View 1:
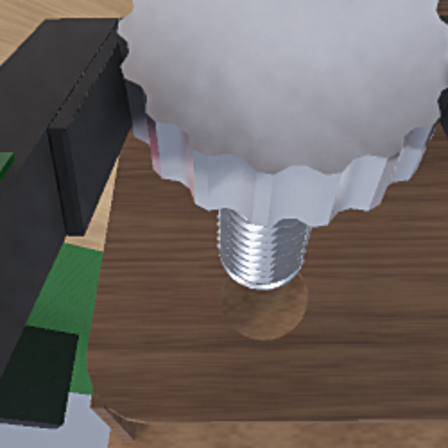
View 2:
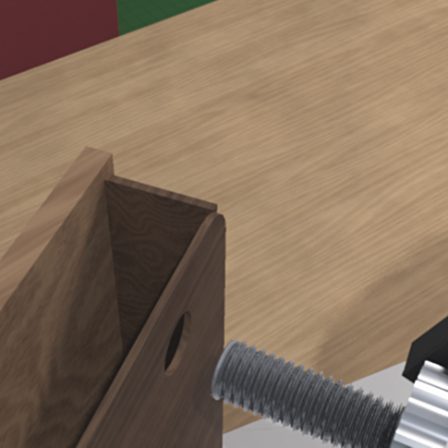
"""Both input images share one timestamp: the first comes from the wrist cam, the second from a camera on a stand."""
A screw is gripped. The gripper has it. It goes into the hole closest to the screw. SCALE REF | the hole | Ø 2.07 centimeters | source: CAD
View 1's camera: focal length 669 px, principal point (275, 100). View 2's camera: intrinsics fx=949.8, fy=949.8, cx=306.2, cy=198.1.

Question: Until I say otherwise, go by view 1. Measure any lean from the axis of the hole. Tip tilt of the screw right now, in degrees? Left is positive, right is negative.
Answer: +5°
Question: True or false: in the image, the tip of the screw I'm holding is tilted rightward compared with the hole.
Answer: False
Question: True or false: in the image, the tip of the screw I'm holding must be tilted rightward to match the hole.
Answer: True
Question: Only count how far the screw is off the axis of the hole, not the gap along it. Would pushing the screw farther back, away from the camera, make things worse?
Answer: Yes
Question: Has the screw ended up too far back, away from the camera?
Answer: Yes
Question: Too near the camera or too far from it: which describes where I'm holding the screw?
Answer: Too far from it.
